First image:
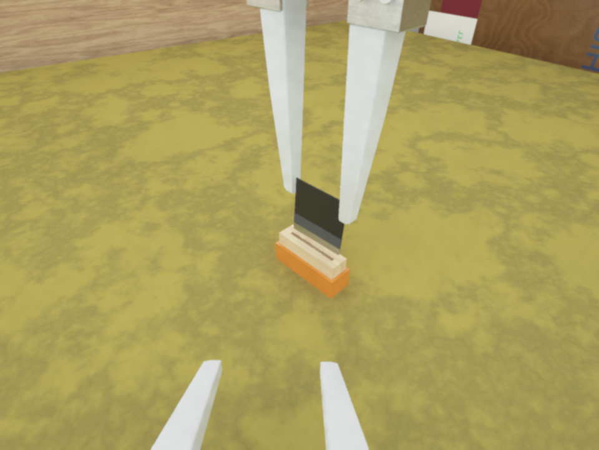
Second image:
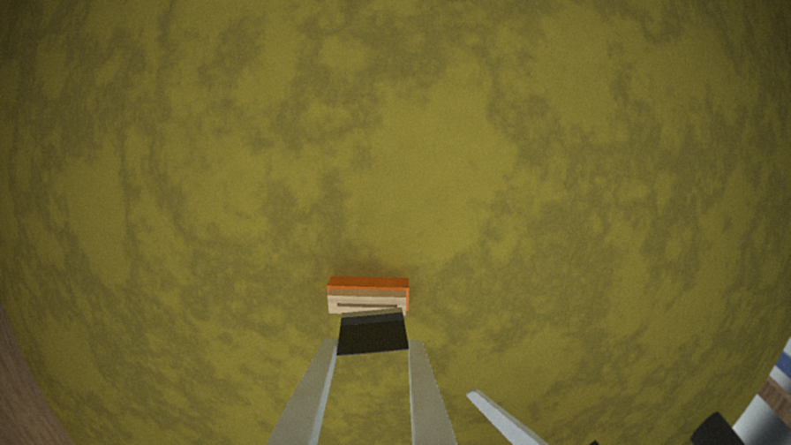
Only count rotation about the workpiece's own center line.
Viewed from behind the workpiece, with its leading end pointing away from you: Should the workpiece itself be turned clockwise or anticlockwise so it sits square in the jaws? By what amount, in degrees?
clockwise, 5.6 deg
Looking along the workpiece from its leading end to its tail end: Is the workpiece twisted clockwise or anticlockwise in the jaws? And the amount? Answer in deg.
clockwise, 5.6 deg
